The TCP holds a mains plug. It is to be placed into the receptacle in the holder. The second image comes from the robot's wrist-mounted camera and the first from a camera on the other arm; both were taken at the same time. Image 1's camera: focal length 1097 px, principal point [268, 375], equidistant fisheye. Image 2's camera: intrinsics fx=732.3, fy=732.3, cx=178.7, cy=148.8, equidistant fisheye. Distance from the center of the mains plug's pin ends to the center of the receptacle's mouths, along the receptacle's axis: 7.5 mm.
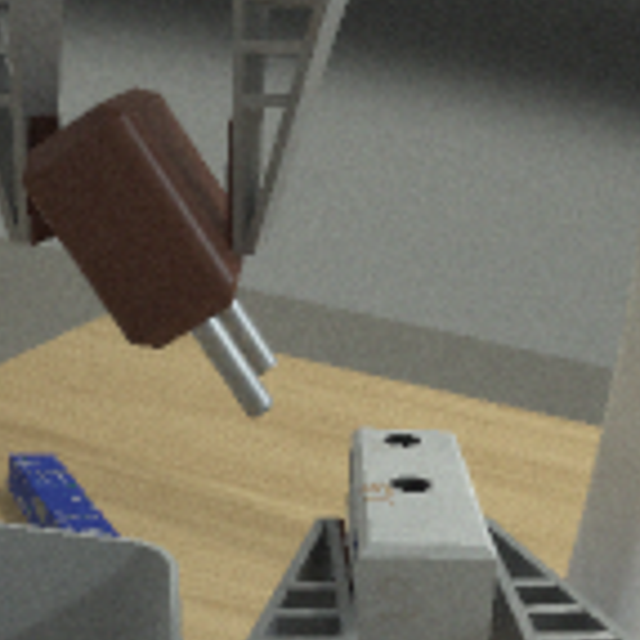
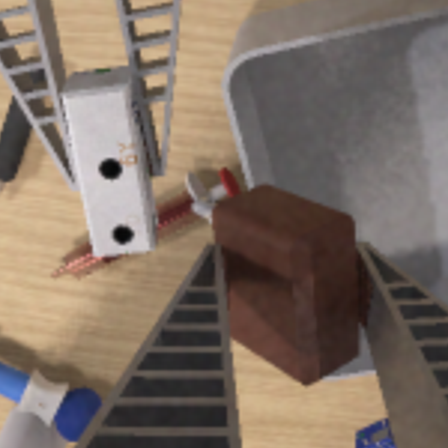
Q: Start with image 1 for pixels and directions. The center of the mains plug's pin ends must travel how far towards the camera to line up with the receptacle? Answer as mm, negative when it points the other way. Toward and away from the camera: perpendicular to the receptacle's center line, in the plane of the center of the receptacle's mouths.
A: 8.8
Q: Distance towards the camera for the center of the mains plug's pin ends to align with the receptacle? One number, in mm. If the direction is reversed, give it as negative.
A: 8.8
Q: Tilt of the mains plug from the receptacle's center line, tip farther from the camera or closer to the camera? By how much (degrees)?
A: farther, 5 deg
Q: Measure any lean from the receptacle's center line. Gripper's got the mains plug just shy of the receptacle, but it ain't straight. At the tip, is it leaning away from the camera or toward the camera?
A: Away
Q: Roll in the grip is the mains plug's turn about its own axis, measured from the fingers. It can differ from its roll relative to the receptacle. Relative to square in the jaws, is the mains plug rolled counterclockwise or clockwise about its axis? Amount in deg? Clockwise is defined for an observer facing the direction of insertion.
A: counterclockwise, 10 deg
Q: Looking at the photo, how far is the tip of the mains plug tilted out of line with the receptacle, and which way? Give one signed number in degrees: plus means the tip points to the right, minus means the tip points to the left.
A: 33°
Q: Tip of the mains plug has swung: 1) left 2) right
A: 2
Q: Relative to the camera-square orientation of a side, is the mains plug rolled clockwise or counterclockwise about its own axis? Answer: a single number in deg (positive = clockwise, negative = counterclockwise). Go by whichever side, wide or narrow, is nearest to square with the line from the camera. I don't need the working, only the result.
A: 12
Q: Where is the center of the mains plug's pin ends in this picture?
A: [264, 388]
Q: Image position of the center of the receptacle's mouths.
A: [406, 461]
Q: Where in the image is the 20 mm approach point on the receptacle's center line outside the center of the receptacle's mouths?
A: [415, 326]
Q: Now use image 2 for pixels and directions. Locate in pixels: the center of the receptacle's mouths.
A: [116, 202]
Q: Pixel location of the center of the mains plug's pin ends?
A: [203, 239]
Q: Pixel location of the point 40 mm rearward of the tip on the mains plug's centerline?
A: [309, 294]
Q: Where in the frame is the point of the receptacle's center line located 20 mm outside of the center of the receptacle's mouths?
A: [109, 240]
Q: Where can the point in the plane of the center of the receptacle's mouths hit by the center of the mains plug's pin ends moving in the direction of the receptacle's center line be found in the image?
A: [203, 224]
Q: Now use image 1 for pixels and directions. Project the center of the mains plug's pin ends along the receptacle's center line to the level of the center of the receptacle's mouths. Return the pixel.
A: [263, 435]
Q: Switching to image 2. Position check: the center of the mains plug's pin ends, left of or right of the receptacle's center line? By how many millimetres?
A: right, 22.7 mm
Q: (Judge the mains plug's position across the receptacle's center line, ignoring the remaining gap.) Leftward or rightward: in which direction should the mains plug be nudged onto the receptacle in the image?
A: Leftward
